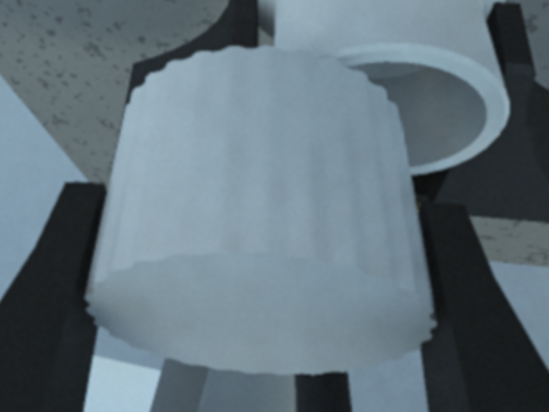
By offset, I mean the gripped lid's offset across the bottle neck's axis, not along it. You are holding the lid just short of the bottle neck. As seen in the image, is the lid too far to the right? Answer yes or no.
No
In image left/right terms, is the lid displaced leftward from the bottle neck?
Yes
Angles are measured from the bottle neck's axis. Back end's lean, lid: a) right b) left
a
